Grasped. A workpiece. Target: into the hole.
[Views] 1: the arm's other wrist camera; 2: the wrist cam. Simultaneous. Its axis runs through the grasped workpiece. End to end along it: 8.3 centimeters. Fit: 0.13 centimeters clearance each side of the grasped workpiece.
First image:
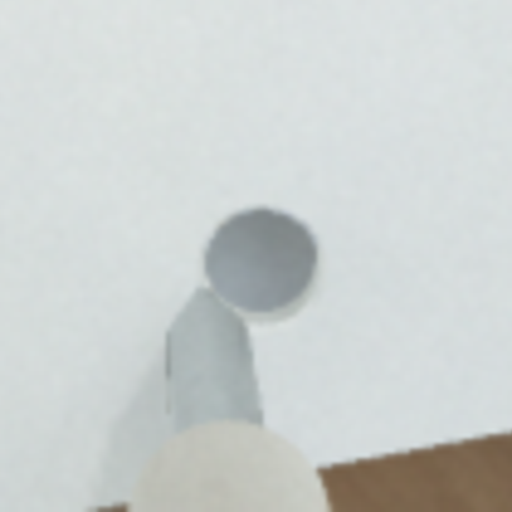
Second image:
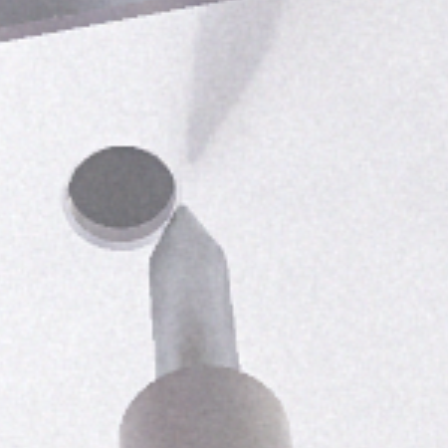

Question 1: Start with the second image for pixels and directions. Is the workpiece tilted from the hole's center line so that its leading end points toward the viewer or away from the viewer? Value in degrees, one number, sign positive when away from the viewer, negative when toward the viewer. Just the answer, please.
0
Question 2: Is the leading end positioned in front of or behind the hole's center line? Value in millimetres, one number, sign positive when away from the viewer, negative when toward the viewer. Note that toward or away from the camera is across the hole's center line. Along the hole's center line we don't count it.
-0.1
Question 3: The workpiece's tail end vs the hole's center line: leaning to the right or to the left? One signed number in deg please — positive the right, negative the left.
0
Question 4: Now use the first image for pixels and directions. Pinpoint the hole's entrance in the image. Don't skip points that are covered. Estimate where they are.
(262,270)
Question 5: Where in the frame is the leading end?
(201,291)
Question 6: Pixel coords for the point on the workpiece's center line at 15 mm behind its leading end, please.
(213,388)
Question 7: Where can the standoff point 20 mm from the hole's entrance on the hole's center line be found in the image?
(286,399)
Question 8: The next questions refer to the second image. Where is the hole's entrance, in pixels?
(122,197)
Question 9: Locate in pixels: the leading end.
(182,208)
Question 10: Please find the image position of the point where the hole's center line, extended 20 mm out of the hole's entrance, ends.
(129,334)
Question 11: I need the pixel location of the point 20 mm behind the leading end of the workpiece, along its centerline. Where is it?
(195,349)
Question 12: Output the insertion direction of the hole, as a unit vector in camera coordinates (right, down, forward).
[-0.04, -0.35, 0.94]
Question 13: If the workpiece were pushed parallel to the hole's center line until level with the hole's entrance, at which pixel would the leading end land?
(180,191)
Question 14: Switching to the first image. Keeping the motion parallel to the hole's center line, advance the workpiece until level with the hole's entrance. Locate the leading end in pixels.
(200,275)
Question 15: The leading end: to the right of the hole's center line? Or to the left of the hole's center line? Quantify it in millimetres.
4.5 mm left
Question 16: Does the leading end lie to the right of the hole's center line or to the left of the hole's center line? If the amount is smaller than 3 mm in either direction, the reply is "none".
Left
